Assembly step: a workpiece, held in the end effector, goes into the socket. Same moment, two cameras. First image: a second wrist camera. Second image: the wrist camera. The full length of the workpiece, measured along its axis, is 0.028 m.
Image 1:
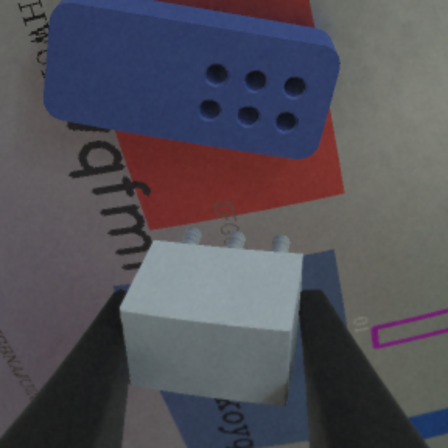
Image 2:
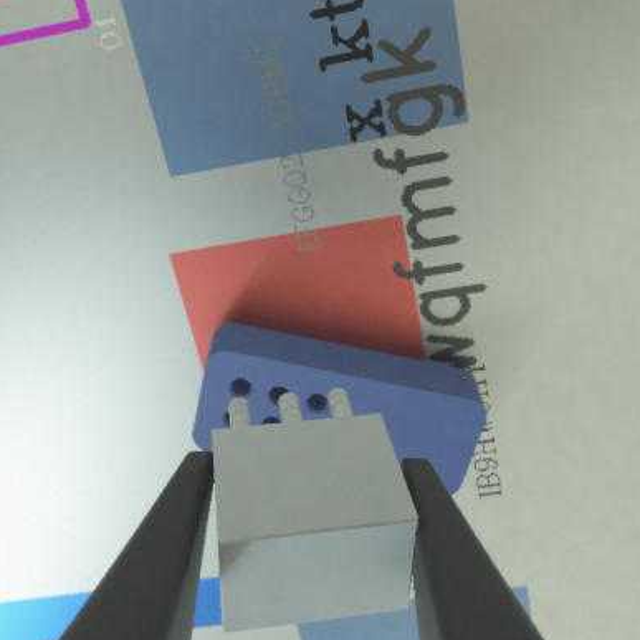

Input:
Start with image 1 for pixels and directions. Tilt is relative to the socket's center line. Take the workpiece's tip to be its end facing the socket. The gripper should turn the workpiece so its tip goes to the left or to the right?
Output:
So the tip goes to the left.
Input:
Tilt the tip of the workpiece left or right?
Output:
Left
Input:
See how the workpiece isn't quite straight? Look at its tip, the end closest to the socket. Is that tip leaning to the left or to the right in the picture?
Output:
Right
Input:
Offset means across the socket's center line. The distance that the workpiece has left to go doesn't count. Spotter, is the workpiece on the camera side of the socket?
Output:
No
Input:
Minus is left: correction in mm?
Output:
4.1 mm
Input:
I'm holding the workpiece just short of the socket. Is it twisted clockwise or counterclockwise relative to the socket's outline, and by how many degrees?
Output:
Counterclockwise, 12 degrees.
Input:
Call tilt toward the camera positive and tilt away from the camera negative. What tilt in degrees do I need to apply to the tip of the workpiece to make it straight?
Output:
+4°
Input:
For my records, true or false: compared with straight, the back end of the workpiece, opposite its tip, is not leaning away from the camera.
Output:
True
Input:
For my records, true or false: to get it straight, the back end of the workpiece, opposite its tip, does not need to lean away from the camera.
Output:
False
